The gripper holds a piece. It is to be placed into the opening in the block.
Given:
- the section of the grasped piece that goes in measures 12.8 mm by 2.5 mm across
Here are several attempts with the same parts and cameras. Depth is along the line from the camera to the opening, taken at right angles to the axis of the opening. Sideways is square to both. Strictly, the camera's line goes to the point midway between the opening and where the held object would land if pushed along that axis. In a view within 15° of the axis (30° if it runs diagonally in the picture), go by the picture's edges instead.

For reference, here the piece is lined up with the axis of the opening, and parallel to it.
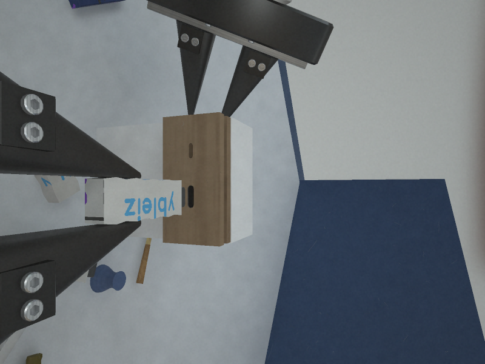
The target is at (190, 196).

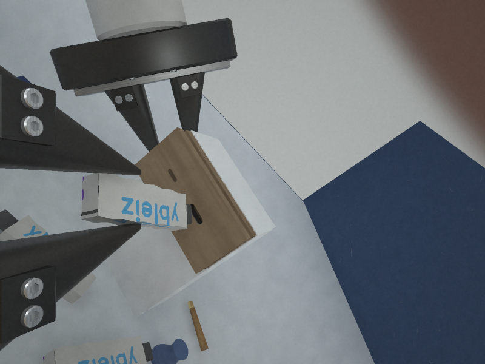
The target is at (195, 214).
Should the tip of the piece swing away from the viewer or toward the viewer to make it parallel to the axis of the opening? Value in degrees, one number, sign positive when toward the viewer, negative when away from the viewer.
-5

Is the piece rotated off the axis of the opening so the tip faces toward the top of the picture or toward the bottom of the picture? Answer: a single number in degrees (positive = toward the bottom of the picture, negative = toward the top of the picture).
12

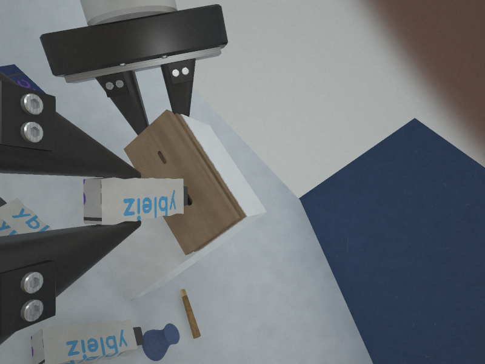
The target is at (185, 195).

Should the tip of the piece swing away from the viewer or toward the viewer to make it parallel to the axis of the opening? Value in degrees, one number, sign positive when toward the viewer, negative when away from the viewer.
-2

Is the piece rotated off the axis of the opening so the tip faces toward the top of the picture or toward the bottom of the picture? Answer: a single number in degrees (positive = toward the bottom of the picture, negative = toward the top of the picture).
-1

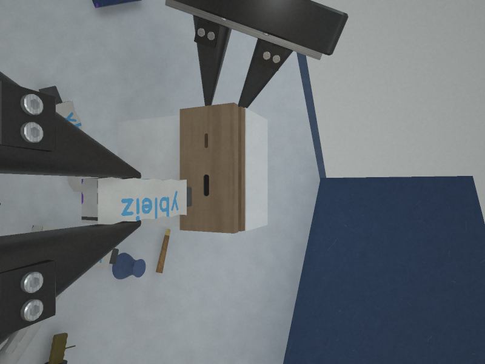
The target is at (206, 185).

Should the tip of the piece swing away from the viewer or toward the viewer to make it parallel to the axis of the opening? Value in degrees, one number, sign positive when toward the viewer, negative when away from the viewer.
-3

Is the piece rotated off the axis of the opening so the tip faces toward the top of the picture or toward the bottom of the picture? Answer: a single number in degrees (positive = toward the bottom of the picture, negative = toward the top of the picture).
0

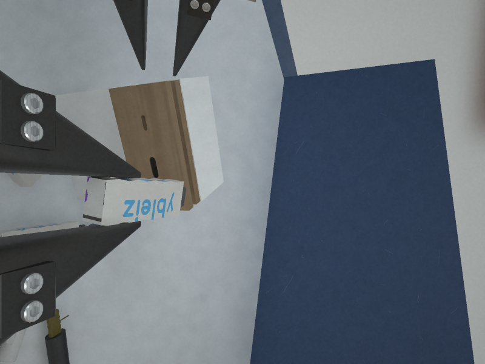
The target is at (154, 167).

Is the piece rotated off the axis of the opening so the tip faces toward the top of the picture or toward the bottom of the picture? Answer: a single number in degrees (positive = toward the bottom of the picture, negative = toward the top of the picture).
18

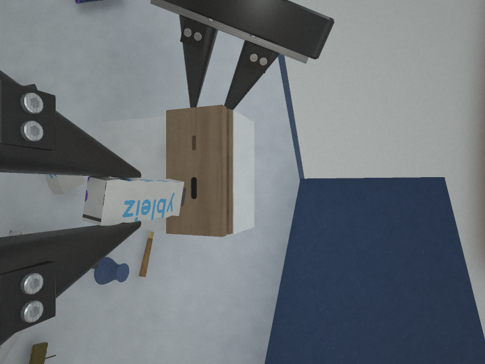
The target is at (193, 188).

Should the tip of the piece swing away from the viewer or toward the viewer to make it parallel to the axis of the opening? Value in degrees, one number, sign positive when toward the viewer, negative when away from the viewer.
0

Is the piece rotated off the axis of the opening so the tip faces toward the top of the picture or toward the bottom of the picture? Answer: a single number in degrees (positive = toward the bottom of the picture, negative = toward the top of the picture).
0

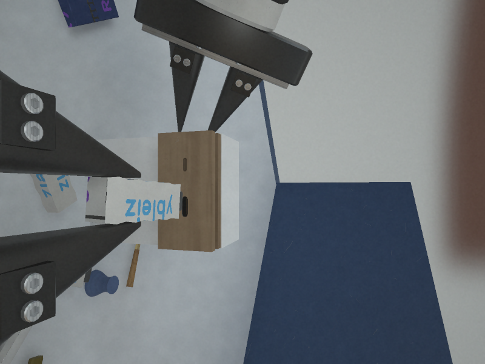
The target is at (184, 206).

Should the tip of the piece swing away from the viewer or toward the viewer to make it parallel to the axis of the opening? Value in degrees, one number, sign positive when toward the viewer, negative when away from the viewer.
-2

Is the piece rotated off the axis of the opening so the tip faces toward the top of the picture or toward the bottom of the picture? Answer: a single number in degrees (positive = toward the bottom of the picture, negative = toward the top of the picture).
3

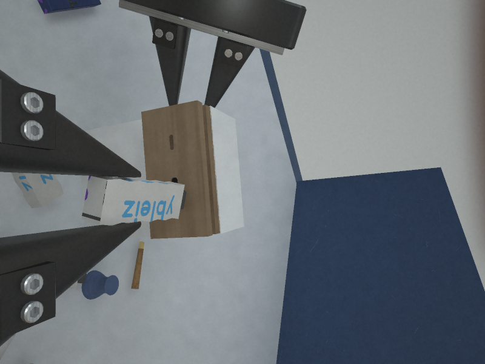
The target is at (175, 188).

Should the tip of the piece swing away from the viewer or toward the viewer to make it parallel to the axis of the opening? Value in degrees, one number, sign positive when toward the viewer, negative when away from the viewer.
0

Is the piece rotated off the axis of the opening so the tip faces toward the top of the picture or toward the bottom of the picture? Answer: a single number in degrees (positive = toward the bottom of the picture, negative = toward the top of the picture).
2
